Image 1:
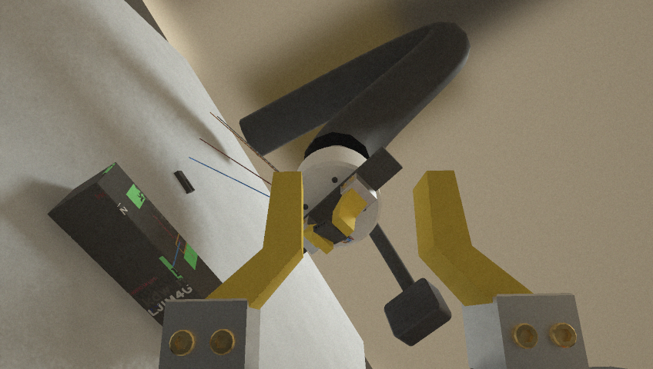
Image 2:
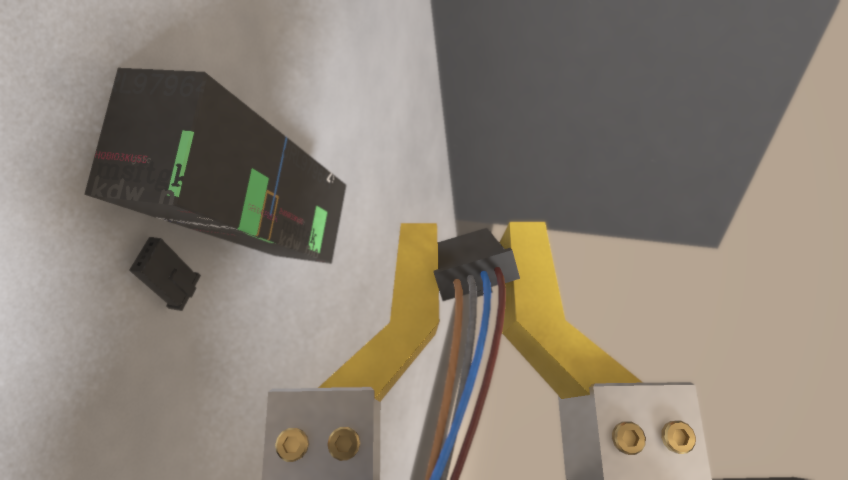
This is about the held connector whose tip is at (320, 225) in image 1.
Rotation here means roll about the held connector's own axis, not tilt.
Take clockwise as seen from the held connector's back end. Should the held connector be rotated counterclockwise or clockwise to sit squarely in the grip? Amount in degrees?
Clockwise, 17°

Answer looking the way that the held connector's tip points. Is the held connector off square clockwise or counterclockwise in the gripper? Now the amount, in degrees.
Counterclockwise, 17°

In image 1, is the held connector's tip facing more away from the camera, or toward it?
Toward
